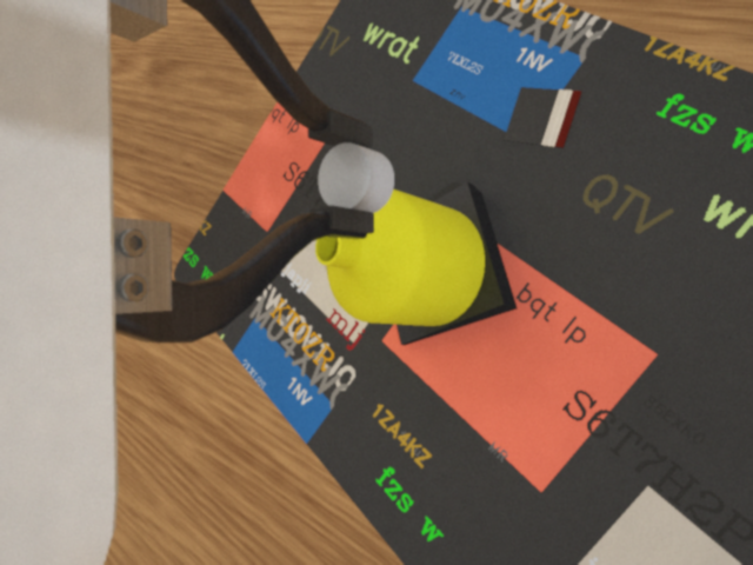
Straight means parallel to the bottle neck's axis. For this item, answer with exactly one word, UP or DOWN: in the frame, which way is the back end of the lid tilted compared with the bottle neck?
DOWN
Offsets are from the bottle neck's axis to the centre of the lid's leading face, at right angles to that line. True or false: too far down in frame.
False
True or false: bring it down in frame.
True
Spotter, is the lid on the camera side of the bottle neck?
Yes
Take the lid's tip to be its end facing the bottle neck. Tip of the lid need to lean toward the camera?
Yes
